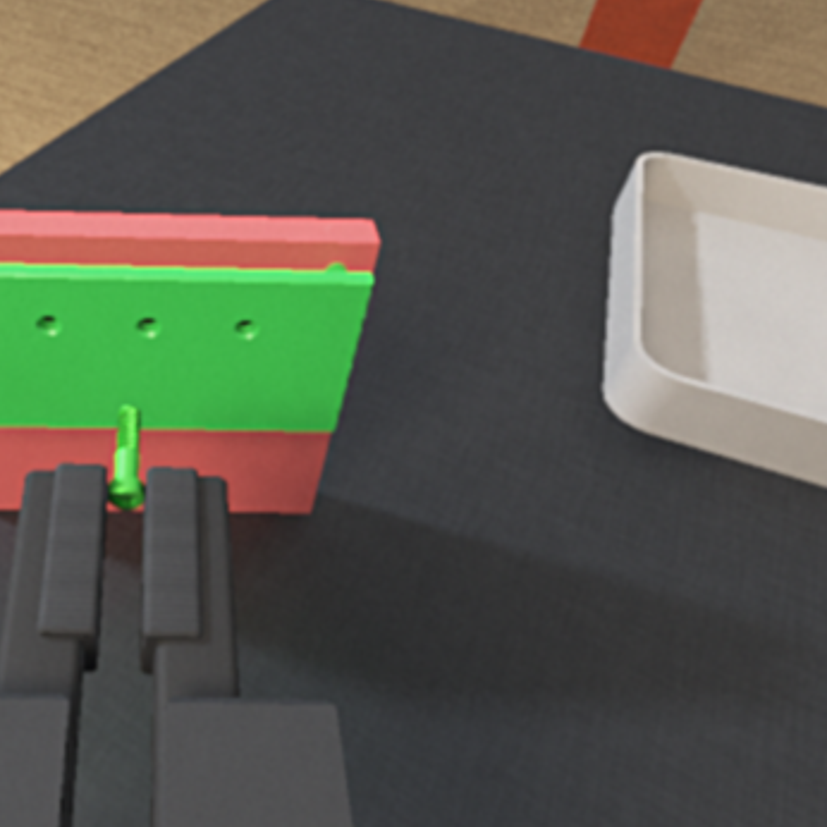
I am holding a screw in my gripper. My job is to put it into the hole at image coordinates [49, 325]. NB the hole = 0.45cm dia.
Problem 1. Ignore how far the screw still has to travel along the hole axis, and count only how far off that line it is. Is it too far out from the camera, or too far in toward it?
Too far in toward the camera, 18 mm.

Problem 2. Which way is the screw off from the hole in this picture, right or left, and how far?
Right, 17 mm

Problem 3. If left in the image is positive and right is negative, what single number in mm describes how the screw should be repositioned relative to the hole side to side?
+17 mm
